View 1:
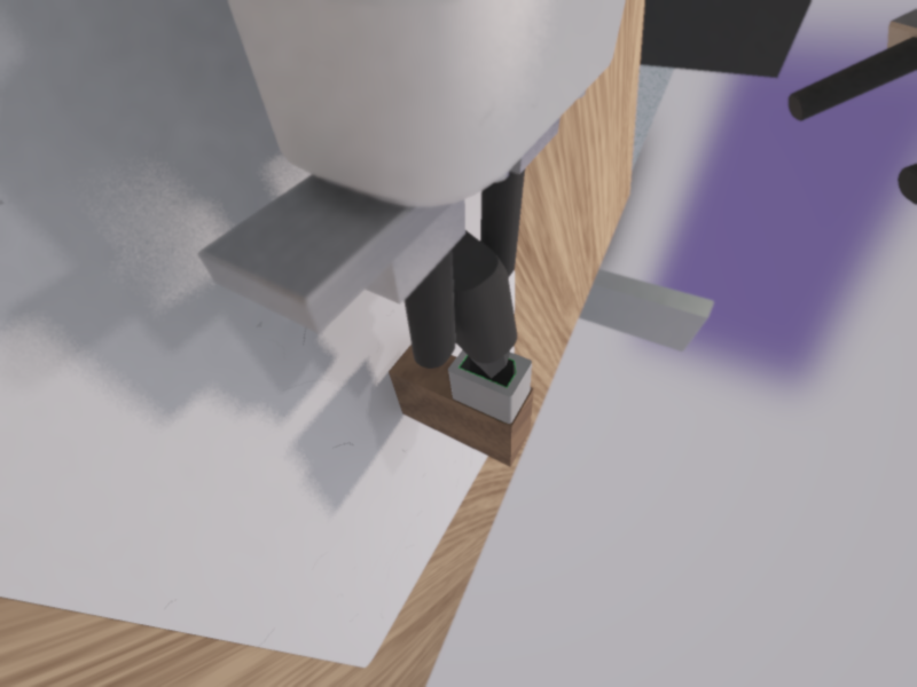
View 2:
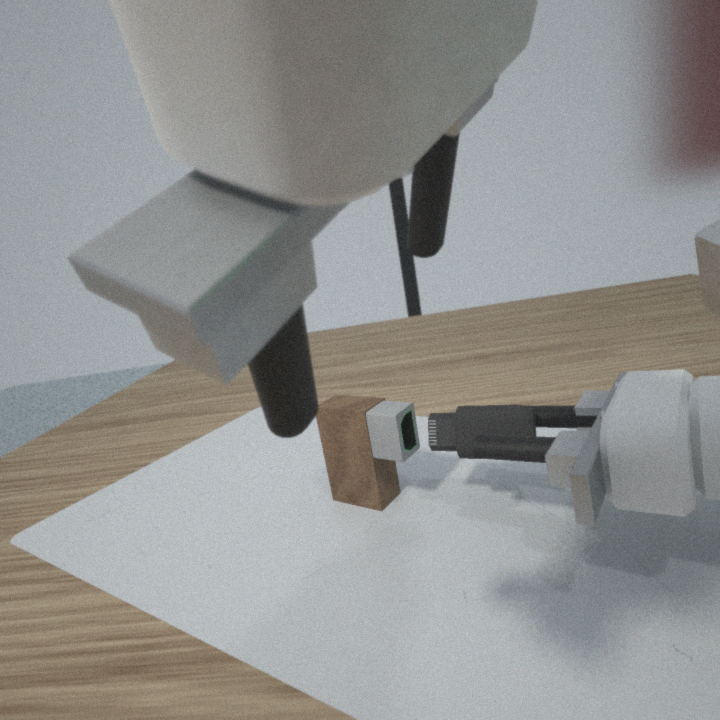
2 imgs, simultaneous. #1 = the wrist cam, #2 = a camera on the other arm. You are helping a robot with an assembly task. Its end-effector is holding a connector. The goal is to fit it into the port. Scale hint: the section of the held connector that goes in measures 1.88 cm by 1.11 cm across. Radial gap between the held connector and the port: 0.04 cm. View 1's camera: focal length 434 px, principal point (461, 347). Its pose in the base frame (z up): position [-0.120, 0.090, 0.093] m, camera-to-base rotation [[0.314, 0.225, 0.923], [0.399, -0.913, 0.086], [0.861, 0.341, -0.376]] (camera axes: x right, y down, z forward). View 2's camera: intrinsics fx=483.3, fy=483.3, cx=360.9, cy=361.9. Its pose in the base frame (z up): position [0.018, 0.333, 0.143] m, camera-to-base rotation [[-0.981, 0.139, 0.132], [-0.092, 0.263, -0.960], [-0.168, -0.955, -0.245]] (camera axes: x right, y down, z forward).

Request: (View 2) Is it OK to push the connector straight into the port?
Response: No. Swing the connector's back end 6° down in the image and 12° toward the camera, pivoting on its tip. Twist it 22° counterclockwise, as seen from its back end. Shift the connector 1.3 mm down in the image and 2.5 mm toward the camera. Then guide it straight in.

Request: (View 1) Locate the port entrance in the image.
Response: (490, 365)

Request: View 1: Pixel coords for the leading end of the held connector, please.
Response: (485, 350)

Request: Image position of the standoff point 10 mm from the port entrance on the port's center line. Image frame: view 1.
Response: (489, 348)

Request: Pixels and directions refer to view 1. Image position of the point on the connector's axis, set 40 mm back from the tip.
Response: (463, 279)

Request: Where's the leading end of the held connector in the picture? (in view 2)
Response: (431, 431)

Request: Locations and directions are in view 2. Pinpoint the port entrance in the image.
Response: (408, 432)

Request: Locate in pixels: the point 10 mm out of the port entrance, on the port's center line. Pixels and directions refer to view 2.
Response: (425, 433)

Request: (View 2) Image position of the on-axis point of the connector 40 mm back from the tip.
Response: (514, 431)

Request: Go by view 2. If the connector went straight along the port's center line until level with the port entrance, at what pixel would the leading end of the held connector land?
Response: (411, 429)

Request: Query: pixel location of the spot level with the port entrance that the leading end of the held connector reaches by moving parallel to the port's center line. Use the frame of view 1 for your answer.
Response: (486, 371)
